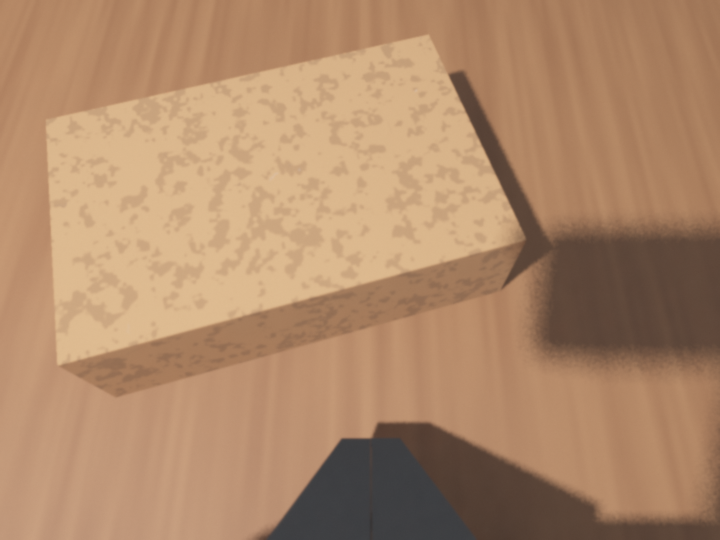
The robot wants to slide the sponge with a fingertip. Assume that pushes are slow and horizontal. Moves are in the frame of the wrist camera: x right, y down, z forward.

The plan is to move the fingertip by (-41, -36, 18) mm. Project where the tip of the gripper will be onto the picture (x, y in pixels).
(206, 293)

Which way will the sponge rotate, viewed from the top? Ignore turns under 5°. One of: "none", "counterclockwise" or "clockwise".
clockwise
